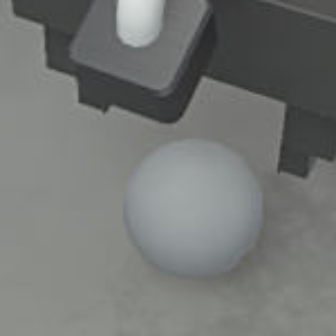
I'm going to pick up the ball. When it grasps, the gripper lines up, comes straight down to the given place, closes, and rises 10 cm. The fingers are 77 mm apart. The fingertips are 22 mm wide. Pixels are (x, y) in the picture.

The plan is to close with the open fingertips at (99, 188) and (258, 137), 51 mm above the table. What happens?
It slips out of the fingers as they lift.
